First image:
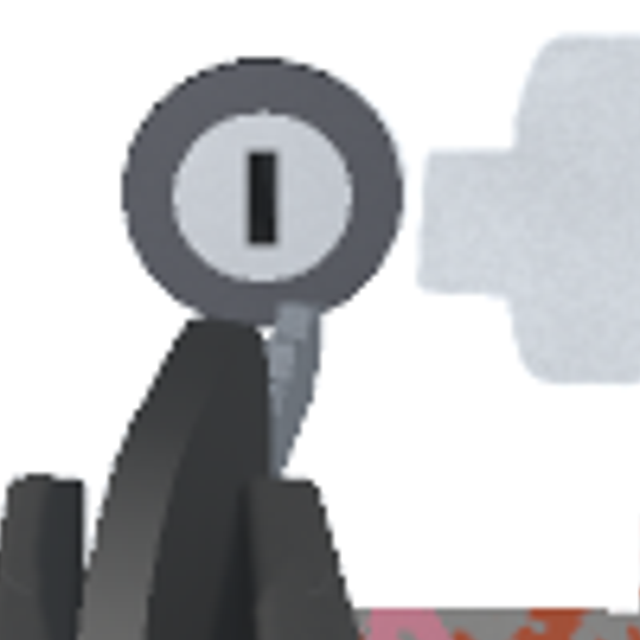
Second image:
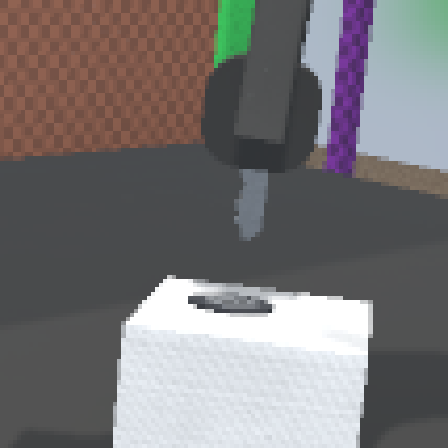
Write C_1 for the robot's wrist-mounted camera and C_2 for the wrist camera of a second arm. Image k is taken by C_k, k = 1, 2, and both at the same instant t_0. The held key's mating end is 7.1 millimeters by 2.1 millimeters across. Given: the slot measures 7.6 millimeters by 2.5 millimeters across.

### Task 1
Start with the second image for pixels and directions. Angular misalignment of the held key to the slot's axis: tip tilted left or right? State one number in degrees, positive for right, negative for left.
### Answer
-1
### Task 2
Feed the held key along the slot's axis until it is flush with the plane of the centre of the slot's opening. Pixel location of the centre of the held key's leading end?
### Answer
x=238, y=300
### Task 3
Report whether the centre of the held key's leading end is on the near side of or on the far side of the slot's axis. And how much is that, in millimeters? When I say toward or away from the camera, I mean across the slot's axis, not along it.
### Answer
far side, 1.9 mm
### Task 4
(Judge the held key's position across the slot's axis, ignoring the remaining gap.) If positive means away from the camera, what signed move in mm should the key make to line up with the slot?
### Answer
-1.9 mm
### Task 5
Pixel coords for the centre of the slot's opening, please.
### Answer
x=231, y=301
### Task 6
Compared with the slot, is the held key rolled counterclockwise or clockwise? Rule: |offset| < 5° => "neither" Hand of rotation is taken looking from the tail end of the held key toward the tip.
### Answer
neither
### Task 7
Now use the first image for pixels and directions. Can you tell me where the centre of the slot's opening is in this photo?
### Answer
x=262, y=197
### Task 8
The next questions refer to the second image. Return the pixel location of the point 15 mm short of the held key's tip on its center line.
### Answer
x=252, y=181
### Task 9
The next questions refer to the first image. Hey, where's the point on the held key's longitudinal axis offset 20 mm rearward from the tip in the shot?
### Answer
x=238, y=488
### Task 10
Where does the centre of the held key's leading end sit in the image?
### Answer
x=309, y=318
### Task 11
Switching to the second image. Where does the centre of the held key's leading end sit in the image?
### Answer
x=245, y=237
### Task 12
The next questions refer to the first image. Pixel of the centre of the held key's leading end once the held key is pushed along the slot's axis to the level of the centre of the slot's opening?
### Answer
x=289, y=217
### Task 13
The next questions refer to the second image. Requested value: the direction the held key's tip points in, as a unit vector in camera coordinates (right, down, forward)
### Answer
[-0.05, 0.88, 0.46]
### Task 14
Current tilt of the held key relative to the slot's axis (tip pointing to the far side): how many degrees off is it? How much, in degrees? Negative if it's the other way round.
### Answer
17
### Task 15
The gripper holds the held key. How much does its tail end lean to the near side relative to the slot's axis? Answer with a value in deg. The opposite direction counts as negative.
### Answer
17
